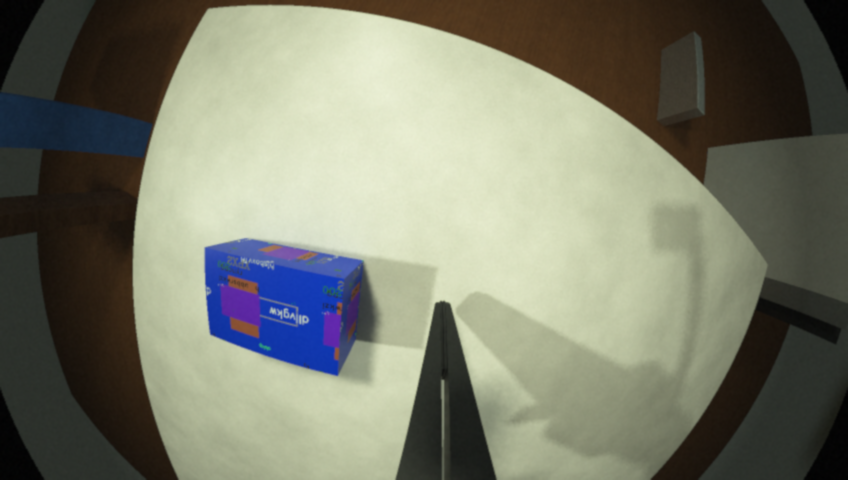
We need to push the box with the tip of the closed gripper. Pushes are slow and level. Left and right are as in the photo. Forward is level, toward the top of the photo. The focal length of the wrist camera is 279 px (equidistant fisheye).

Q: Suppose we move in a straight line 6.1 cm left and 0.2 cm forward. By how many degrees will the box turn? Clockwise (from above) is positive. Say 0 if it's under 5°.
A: 0

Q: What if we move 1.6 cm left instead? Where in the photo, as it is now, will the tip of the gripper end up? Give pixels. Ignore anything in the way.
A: [409, 308]
